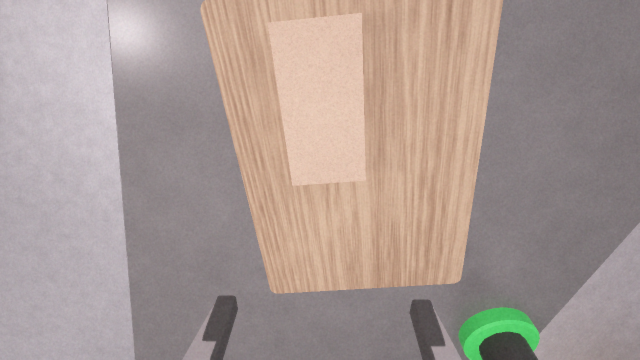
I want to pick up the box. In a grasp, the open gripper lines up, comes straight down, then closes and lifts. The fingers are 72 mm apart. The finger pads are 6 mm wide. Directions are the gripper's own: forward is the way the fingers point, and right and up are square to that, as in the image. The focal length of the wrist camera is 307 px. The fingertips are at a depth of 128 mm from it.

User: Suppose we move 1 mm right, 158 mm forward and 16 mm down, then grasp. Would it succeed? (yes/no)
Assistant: yes
